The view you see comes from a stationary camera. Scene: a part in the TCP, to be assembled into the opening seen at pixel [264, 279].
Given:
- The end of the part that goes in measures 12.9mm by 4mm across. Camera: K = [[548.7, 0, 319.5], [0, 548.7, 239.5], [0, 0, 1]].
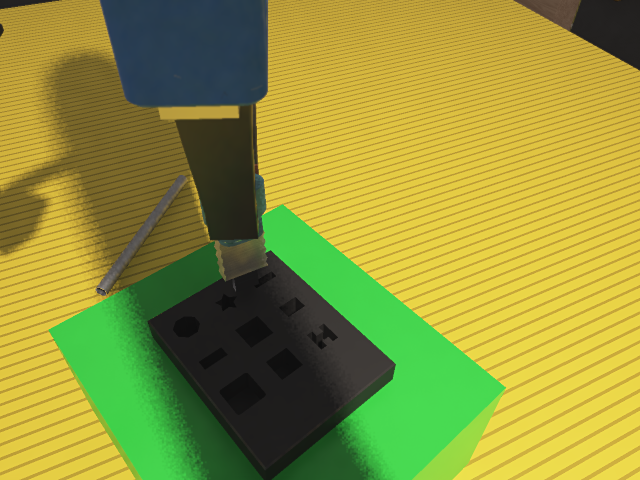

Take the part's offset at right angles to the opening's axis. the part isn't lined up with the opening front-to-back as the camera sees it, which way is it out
forward, toward the camera

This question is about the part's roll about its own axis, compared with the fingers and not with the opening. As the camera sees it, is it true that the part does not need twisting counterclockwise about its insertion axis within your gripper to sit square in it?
Yes

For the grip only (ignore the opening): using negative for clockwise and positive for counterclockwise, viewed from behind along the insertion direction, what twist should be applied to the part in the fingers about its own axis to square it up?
-26°

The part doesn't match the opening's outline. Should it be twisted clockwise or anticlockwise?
anticlockwise

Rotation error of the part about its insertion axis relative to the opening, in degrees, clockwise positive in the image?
+11

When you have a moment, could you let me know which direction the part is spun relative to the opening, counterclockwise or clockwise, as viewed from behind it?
Clockwise

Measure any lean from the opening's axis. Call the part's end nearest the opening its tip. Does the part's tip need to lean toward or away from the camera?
It needs to lean away from the camera.

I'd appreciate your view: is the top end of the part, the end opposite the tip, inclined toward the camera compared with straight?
No

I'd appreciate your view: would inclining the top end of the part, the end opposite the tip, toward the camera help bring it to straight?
Yes

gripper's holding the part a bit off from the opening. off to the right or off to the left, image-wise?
to the left
